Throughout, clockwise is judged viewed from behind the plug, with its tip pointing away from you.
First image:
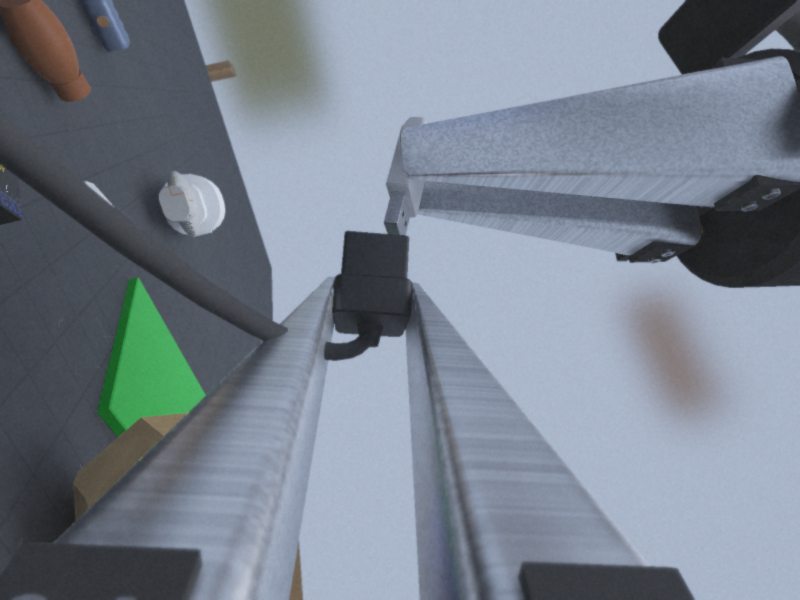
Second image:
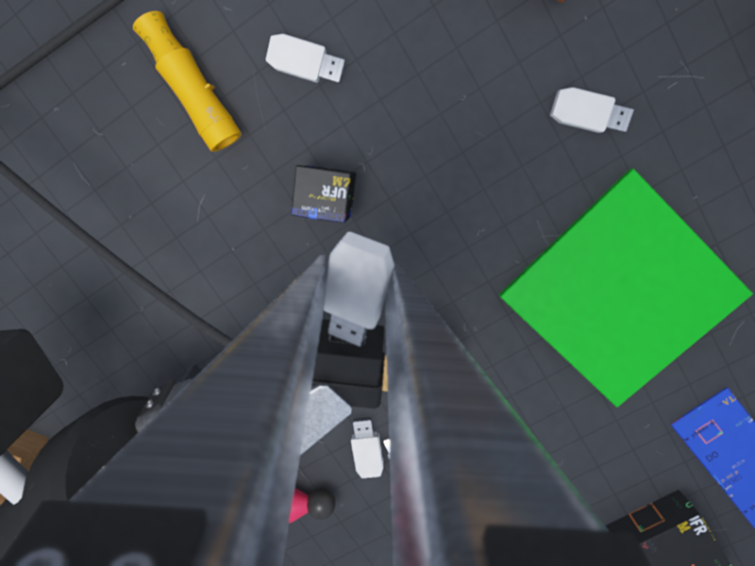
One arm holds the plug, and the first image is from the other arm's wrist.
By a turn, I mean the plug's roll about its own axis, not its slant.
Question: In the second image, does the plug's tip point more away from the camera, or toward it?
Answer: away
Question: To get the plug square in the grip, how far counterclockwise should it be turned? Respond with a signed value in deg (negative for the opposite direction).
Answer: 19
